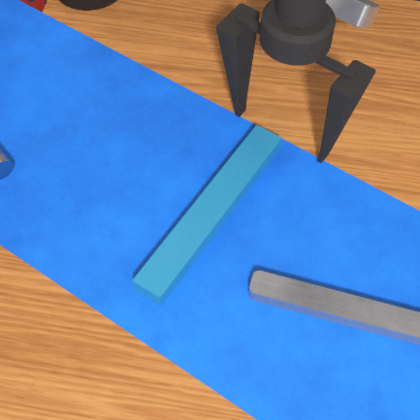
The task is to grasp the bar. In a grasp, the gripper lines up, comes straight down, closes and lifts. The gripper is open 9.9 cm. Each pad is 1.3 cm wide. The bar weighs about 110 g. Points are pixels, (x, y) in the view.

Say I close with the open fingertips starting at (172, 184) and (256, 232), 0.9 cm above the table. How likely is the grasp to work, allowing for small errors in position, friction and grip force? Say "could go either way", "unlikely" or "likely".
likely
